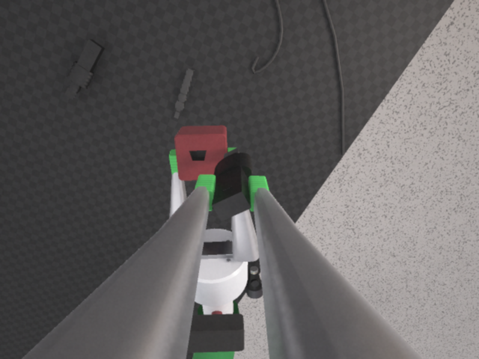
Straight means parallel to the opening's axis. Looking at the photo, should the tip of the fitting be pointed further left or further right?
It should be pointed further left.
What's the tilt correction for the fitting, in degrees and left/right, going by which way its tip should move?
2° left
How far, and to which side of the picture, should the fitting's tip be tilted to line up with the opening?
2° to the left
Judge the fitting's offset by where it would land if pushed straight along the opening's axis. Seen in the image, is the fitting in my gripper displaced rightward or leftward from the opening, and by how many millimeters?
Rightward, 27 mm
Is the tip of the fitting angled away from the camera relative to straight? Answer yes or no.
no
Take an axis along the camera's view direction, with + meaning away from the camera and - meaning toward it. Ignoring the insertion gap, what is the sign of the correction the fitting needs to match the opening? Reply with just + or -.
+
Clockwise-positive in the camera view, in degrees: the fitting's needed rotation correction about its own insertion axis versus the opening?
26°
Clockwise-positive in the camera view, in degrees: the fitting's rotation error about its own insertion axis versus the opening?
-26°
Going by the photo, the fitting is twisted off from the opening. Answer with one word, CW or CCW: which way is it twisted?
CCW
